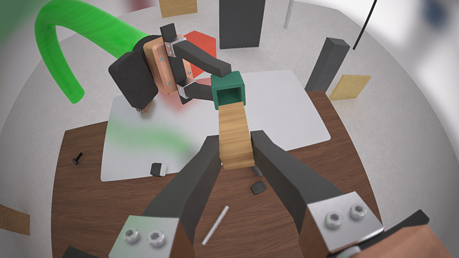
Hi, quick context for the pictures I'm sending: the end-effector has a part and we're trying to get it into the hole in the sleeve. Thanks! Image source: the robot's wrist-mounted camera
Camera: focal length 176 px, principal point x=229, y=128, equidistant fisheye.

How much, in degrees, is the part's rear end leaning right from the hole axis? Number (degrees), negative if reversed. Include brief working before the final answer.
Tip at x=232, y=111
30 mm back along its center line: x=235, y=141
If it were straight, that would be at x=239, y=141
The difference has a component of 3.2 px left
At about 1.62 px/mm, that's 3.2 / 1.62 = 2.0 mm
Its rear end leans asin(2.0 / 30) = 4° that way, so its tip points right
So: -4
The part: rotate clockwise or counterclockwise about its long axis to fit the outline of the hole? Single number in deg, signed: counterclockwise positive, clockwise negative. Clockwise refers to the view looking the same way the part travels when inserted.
-6
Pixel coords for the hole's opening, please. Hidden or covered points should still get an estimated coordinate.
x=229, y=97
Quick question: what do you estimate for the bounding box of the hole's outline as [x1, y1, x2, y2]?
[216, 87, 241, 106]
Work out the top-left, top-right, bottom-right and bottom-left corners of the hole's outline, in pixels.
x=216, y=91, x=240, y=87, x=241, y=103, x=218, y=106
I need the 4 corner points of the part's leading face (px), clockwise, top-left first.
x=218, y=106, x=243, y=101, x=245, y=116, x=222, y=120
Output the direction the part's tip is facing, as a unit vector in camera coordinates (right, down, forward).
[-0.06, -0.69, 0.72]
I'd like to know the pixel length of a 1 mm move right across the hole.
1.3
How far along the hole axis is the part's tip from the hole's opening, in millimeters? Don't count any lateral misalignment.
14.8 mm
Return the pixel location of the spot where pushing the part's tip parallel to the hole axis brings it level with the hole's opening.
x=230, y=100
